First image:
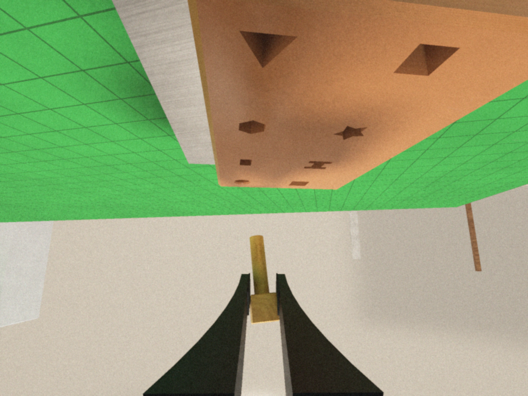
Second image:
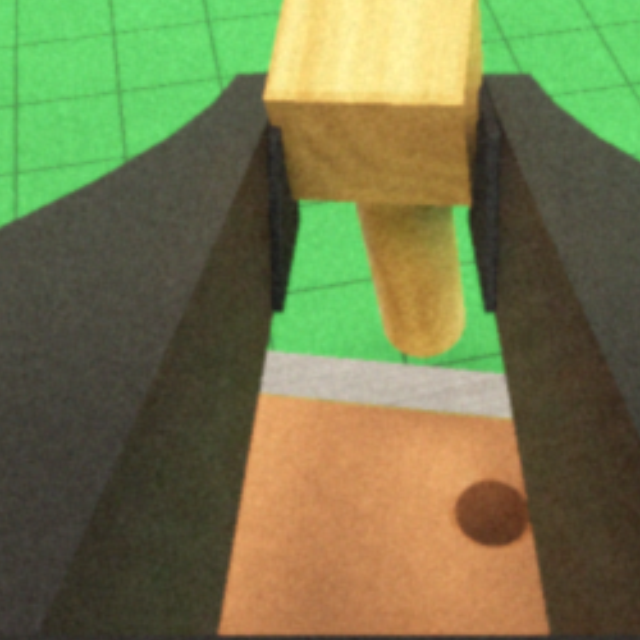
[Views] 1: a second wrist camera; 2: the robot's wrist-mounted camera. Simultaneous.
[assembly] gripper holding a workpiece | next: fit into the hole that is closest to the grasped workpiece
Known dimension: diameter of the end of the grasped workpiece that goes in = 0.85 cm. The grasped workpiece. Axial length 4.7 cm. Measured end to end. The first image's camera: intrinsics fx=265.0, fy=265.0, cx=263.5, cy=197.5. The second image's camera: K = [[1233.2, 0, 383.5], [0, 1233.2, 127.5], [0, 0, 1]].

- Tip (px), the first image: [256, 237]
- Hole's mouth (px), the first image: [242, 182]
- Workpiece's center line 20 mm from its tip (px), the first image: [259, 270]
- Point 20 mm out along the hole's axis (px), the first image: [241, 213]
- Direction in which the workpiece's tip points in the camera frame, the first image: [-0.11, -0.90, 0.42]
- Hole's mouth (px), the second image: [492, 508]
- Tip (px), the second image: [423, 319]
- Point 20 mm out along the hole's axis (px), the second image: [503, 407]
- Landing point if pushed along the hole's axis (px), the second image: [417, 508]
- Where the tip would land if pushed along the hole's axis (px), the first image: [256, 182]
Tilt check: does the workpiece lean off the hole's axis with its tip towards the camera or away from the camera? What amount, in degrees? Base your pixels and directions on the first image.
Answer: 14.2° away
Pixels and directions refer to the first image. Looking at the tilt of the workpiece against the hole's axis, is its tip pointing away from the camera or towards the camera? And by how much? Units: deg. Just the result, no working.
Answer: 14.2° away
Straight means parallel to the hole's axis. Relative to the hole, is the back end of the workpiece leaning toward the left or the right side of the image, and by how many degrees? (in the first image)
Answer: Toward the right side, 5.2 degrees
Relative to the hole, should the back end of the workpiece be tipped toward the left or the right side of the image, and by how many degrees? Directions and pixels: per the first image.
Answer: Toward the left side, 5.2 degrees
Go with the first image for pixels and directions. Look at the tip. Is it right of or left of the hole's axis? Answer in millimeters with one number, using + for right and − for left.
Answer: 9.0
